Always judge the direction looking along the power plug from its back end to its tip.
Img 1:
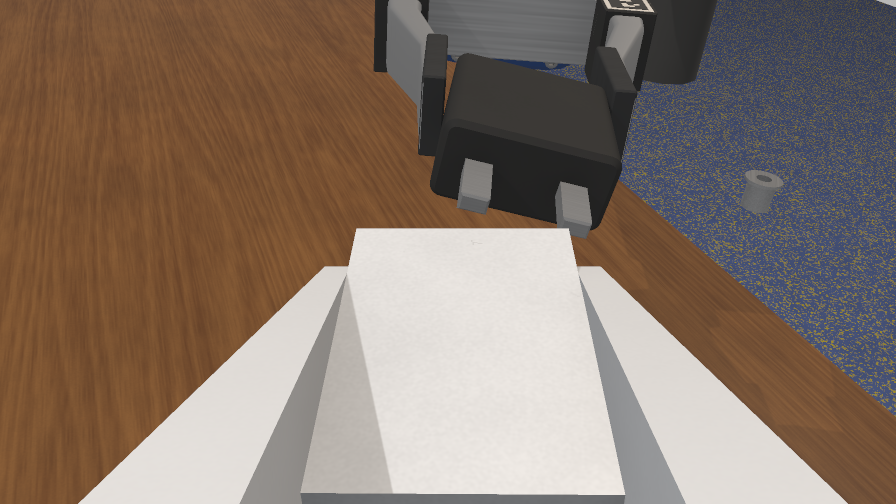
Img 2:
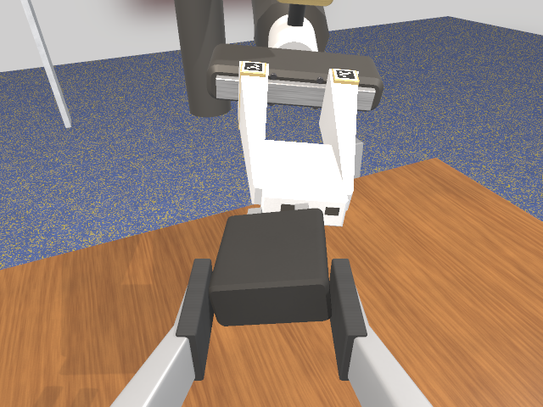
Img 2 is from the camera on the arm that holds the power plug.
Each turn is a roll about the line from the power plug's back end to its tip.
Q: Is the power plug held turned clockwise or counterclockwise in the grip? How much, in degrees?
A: counterclockwise, 8.9°
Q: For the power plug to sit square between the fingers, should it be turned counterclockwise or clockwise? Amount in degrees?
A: clockwise, 8.9°
